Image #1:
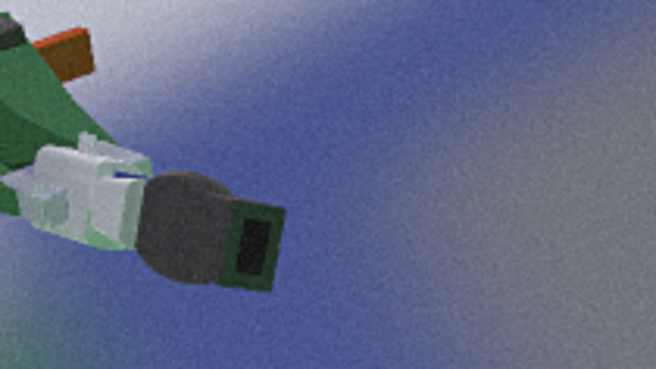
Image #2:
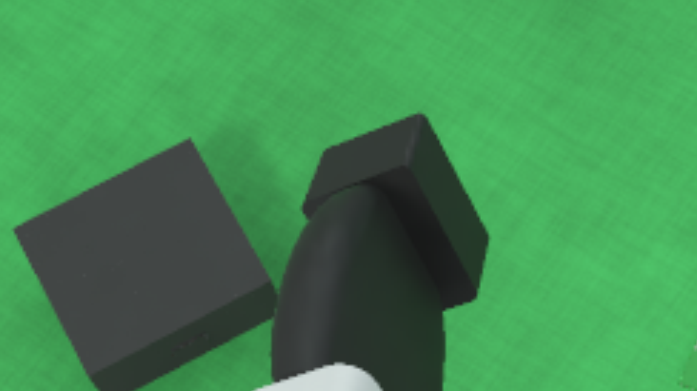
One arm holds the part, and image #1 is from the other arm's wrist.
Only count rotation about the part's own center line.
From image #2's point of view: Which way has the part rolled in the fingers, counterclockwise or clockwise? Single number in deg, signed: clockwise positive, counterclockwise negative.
-26
